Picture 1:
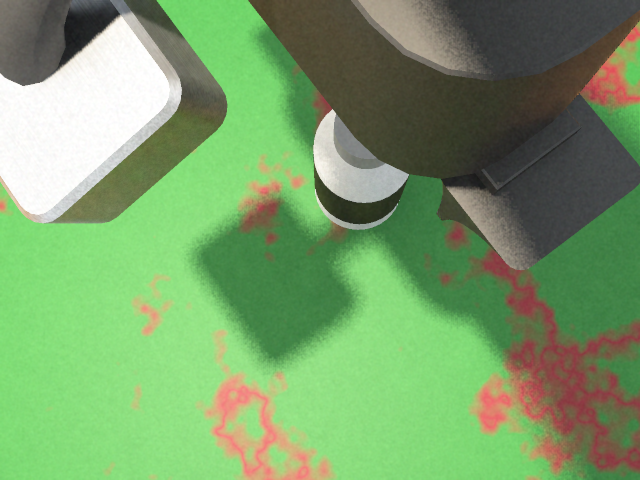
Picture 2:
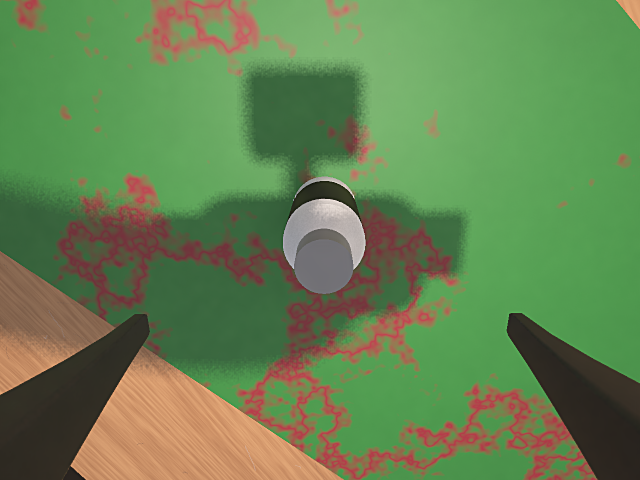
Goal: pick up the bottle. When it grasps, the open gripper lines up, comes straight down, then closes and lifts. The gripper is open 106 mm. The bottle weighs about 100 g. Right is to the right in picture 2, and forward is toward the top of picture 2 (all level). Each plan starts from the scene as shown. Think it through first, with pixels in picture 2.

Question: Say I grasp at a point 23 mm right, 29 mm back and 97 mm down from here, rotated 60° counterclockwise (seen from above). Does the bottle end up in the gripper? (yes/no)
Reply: Open fingertips: [320, 348] and [424, 191]
Their height above the table: 82 mm
Way in: clear.
Between the pads: nothing. They close 7 mm to the side of it.
Answer: no

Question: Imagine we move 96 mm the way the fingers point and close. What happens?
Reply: Open fingertips: [223, 225] and [429, 224]
Their height above the table: 82 mm
Way in: clear.
The fingers overlap it by 24 mm from their tips.
They meet a corner or a slope.
That's too steep for friction to hold.
Answer: It slips out of the fingers as they lift.

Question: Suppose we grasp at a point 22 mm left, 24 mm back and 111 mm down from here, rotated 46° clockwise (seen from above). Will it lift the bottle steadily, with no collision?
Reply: Open fingertips: [216, 191] and [351, 315]
Their height above the table: 67 mm
Way in: clear.
The fingers overlap it by 13 mm from their tips.
They meet a corner or a slope.
That's too steep for friction to hold.
Answer: No

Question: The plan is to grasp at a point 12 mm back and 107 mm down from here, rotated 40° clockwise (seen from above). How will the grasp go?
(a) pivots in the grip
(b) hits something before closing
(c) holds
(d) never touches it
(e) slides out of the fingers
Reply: Open fingertips: [248, 178] and [396, 296]
Their height above the table: 71 mm
Way in: clear.
The fingers overlap it by 35 mm from their tips.
Width at the pads: 44 mm
Once gripped, the pads press on it head-on.
Weight: about 100 g
Center of mass: [324, 227], 1 mm horizontally from the middle of where it's gripped
The pads can hold that.
Answer: c

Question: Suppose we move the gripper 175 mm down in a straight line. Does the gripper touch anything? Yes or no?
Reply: Path of the gripper's tip: [326, 322] to [326, 190]
Height above the table: 178 mm to 3 mm
After 162 mm, the body of the gripper hits the bottle at [303, 246].
Answer: Yes

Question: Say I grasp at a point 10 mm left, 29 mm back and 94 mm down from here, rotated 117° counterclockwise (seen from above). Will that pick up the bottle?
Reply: Open fingertips: [255, 191] and [350, 352]
Their height above the table: 84 mm
Way in: clear.
The fingers overlap it by 21 mm from their tips.
They meet a corner or a slope.
That's too steep for friction to hold.
Answer: No

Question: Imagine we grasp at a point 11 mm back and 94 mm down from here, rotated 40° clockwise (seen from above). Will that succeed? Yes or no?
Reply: Open fingertips: [244, 181] and [400, 305]
Their height above the table: 84 mm
Way in: clear.
The fingers overlap it by 22 mm from their tips.
Width at the pads: 32 mm
Once gripped, the pads press on it about 30° from head-on.
Weight: about 100 g
Center of mass: [324, 227], 2 mm horizontally from the middle of where it's gripped
The pads can hold that.
Answer: Yes
